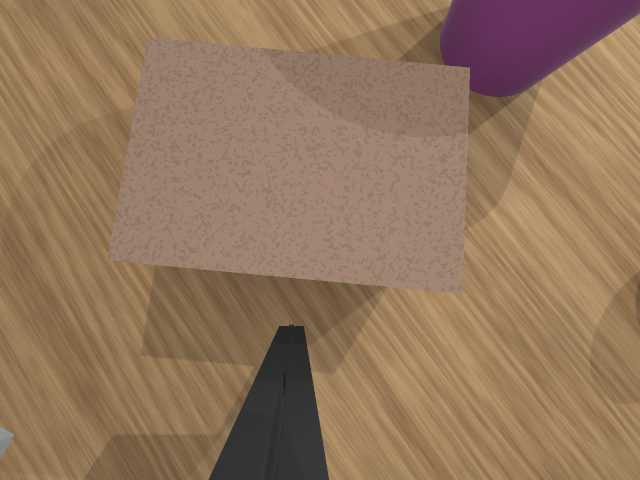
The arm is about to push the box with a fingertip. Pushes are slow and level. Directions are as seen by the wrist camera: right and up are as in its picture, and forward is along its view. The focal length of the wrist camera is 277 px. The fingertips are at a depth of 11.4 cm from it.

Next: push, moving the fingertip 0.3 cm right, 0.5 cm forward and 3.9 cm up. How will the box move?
It slides along with almost no turn.
